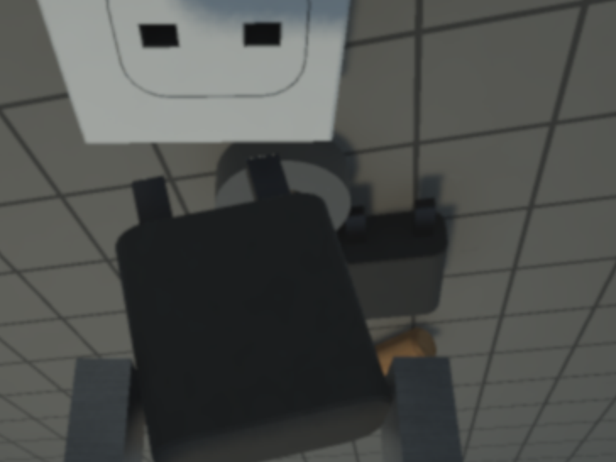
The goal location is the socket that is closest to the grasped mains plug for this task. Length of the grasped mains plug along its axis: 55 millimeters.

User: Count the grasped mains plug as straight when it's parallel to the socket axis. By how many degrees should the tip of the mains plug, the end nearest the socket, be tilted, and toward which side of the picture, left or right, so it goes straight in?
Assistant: 13.0° to the right
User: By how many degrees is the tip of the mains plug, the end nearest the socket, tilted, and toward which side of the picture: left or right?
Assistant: 13.0° to the left
